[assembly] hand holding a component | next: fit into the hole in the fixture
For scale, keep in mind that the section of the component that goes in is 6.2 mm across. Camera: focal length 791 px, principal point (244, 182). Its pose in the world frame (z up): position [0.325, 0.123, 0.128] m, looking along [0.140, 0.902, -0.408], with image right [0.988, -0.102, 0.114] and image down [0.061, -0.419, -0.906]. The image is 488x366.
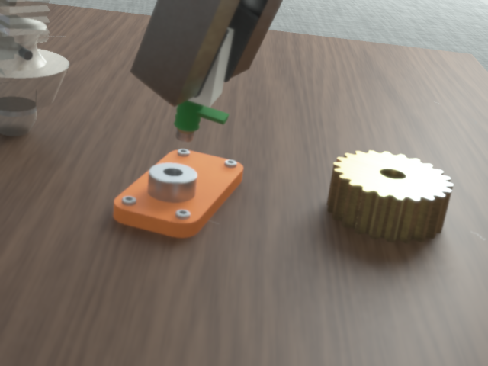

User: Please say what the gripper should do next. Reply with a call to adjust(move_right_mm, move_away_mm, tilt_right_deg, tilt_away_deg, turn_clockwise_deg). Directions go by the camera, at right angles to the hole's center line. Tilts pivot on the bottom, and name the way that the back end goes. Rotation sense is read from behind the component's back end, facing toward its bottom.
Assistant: adjust(-2.9, 1.3, -4, 9, 0)
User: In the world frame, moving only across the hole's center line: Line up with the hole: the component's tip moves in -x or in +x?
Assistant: -x
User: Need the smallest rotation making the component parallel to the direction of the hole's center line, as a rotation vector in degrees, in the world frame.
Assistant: [-9, -4, 0]
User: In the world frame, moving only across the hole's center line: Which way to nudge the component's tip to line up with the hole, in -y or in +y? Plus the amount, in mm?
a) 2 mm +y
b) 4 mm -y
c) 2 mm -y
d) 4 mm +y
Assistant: a
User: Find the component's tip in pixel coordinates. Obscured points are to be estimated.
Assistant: (184, 137)
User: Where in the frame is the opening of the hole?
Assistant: (173, 172)
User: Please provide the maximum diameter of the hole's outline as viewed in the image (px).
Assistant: 20 px
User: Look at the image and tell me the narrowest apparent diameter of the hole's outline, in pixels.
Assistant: 8 px
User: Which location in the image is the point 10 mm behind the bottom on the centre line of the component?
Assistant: (188, 112)
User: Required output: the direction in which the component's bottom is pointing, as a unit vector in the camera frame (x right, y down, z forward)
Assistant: [-0.19, 0.82, 0.53]
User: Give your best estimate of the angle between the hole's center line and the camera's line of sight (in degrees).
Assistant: 66°
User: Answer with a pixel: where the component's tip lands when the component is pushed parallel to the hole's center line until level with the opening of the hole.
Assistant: (181, 174)
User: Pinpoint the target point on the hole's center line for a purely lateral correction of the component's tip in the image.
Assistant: (176, 135)
